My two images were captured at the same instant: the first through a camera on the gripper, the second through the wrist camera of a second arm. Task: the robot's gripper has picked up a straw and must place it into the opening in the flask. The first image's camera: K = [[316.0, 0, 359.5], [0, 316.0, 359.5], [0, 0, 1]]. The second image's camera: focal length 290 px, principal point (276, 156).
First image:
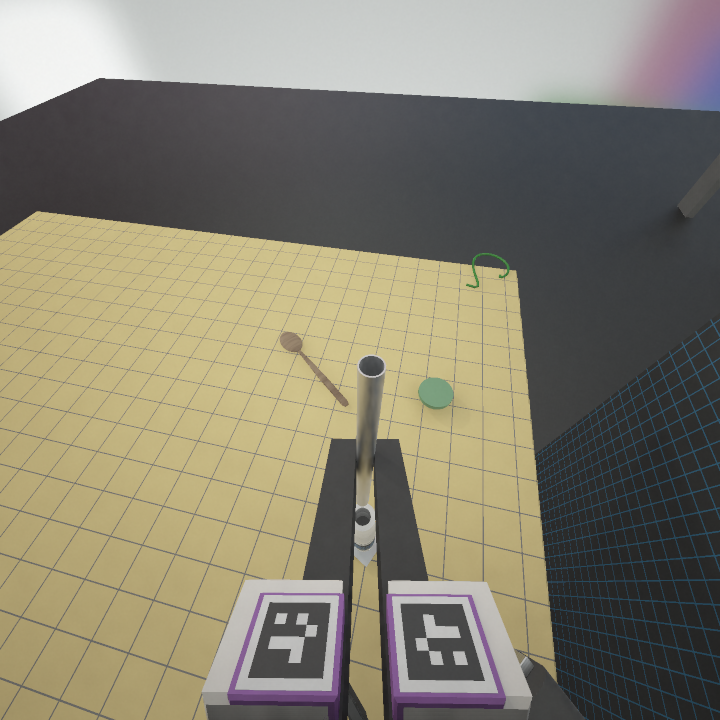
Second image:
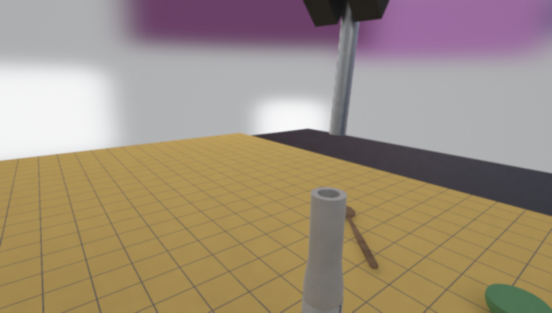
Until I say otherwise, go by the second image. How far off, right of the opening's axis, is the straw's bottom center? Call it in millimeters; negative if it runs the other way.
2
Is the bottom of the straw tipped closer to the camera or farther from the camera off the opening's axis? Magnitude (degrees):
closer, 2 deg
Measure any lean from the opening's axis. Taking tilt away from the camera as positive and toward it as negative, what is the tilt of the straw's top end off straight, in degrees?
+2°
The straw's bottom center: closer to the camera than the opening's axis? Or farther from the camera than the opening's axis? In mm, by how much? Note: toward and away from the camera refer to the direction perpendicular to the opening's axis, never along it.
farther, 4 mm
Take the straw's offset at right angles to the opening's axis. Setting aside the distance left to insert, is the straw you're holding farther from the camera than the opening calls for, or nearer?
Farther
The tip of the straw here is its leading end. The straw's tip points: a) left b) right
a
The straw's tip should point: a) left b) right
b
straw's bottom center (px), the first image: (362, 499)
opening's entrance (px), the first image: (362, 516)
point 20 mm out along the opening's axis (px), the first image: (362, 510)
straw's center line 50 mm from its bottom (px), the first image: (364, 469)
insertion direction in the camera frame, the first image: [0.01, 0.58, 0.82]
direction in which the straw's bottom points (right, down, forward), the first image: [-0.01, 0.62, 0.79]
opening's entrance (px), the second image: (328, 193)
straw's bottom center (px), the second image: (337, 134)
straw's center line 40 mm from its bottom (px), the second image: (348, 40)
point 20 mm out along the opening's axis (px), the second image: (331, 151)
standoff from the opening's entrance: 27 mm
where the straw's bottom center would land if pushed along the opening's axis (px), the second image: (333, 190)
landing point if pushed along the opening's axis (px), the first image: (362, 508)
